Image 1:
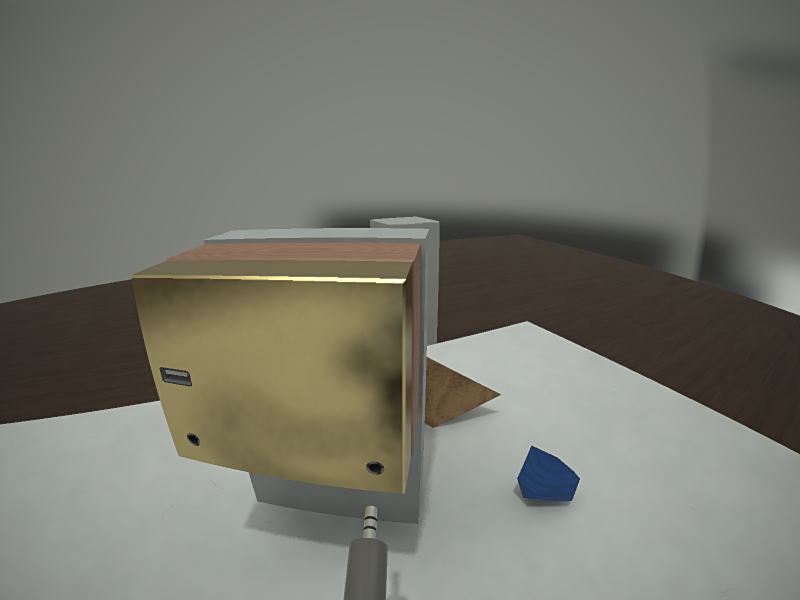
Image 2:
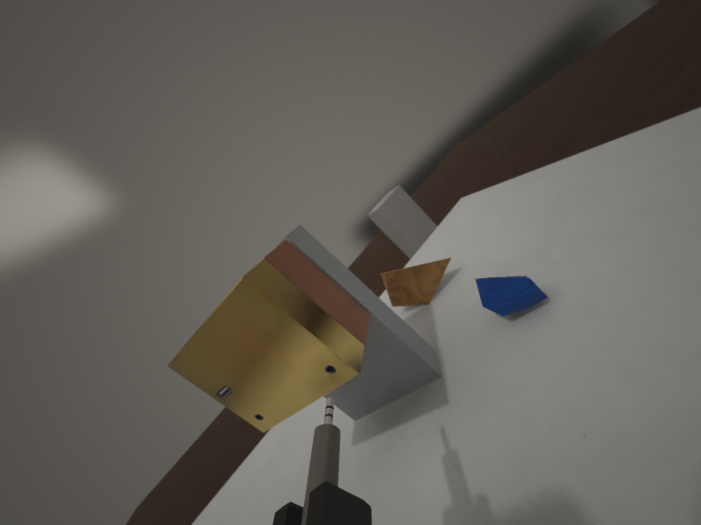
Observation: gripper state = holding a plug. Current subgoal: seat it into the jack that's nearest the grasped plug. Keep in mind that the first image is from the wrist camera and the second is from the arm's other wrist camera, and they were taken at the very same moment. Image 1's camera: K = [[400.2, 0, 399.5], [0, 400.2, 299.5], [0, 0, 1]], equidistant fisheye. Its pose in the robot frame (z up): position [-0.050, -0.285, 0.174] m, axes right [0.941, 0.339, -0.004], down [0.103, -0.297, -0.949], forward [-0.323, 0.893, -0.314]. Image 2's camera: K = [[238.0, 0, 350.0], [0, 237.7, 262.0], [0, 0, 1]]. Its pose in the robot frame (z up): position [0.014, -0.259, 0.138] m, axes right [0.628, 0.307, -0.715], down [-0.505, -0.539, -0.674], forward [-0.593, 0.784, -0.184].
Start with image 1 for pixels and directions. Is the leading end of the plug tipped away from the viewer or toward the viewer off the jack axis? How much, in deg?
toward, 4 deg
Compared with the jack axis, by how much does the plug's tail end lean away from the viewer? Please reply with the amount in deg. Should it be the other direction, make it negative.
4
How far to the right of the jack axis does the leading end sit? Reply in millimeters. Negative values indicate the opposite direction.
1.9
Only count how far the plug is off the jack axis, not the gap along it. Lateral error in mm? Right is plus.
1.9 mm
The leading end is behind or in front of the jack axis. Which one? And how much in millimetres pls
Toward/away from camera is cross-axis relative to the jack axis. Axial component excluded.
behind, 3.2 mm
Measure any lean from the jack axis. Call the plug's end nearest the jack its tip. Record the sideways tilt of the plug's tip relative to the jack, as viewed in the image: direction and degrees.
Left, 7°
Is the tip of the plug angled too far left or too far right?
Too far left
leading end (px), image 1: (371, 508)
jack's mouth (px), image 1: (375, 468)
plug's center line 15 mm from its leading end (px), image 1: (368, 550)
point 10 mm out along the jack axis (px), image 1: (369, 489)
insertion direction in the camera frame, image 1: [0.12, -0.31, 0.94]
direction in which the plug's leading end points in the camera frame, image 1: [0.01, -0.41, 0.91]
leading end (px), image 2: (330, 399)
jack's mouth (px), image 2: (330, 369)
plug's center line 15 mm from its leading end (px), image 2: (327, 435)
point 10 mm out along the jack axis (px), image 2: (325, 387)
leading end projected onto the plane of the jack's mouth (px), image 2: (337, 372)
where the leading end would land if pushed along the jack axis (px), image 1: (379, 476)
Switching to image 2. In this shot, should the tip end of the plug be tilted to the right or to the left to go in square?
It should be tilted to the right.
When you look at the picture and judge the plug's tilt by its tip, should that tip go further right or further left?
The tip should go further right.
